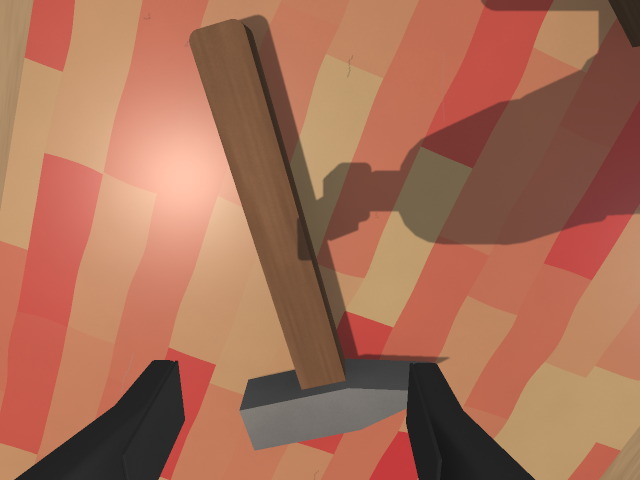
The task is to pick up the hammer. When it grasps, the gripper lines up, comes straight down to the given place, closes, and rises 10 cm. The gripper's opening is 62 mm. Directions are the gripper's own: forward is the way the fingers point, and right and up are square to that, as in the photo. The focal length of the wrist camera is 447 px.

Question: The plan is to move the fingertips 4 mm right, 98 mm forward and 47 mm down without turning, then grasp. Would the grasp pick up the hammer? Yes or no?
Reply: Yes

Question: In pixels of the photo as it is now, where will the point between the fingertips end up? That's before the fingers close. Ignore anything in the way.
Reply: (319, 349)

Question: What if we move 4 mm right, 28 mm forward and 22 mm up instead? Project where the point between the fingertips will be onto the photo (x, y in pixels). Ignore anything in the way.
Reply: (311, 279)

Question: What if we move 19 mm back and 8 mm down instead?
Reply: (288, 472)

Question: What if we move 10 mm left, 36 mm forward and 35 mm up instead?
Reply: (269, 232)

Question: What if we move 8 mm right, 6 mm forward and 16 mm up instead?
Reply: (322, 327)

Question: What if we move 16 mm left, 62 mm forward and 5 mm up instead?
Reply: (266, 283)

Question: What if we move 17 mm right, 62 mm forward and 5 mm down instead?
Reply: (347, 305)

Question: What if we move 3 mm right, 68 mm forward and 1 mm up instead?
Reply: (313, 285)
